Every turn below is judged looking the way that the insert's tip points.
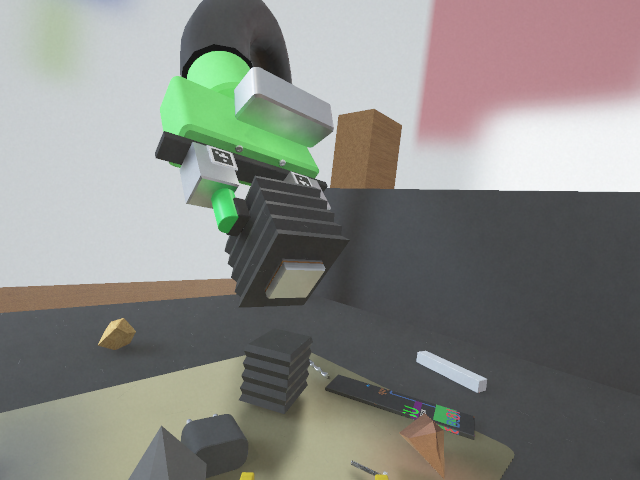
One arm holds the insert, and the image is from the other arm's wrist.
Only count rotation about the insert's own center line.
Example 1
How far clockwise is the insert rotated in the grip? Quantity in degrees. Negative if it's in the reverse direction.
7
